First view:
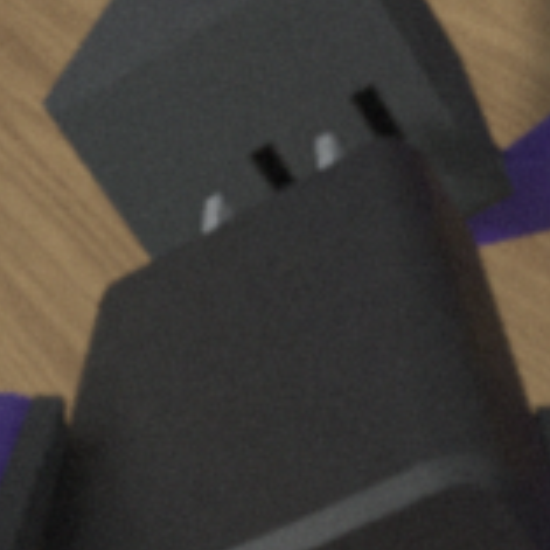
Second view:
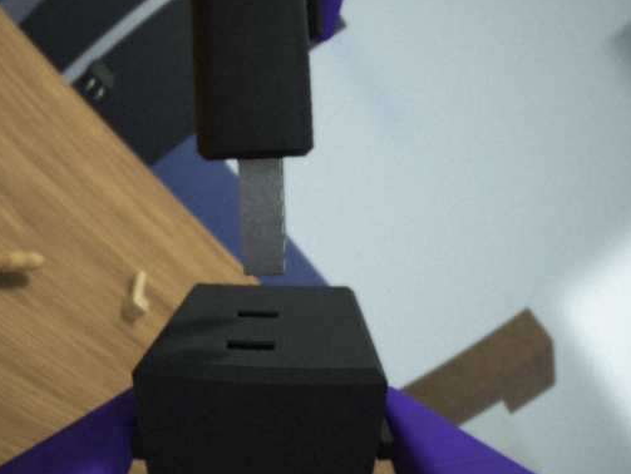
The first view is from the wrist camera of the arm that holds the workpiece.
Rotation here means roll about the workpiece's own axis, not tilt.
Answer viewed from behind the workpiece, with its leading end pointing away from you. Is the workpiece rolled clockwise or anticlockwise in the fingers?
anticlockwise

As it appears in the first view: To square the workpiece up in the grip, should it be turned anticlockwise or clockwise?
clockwise

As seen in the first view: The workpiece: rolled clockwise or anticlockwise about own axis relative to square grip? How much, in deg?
32 degrees anticlockwise

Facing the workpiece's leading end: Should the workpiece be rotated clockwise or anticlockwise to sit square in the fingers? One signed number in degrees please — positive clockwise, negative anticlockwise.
-32
